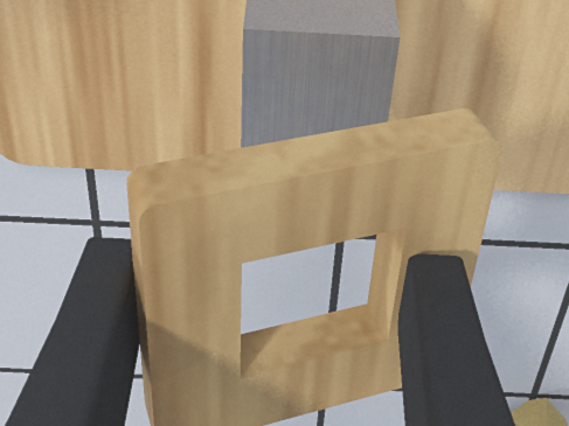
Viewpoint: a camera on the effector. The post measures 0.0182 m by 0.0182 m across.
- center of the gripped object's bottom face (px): (301, 266)
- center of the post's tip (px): (316, 96)
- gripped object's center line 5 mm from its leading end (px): (316, 297)
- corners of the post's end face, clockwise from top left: (242, 28), (400, 37), (382, 158), (240, 150)
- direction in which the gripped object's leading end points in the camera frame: [-0.33, -0.57, 0.75]
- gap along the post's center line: 15.7 mm
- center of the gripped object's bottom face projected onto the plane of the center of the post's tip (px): (303, 178)
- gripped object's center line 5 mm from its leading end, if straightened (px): (300, 299)
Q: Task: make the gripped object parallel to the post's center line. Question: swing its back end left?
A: yes
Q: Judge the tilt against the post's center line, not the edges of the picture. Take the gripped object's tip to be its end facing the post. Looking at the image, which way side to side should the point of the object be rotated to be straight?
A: Right
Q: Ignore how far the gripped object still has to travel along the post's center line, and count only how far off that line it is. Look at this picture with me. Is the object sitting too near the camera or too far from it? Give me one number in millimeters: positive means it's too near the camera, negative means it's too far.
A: -13.2 mm
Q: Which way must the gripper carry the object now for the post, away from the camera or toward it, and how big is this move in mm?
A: Toward the camera, 13.2 mm.
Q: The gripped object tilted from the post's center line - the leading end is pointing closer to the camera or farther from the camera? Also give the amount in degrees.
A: 0°
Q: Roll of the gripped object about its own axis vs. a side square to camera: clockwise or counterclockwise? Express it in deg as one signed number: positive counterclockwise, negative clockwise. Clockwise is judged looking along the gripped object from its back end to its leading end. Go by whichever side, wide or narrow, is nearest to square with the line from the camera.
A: -21
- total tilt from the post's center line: 21°
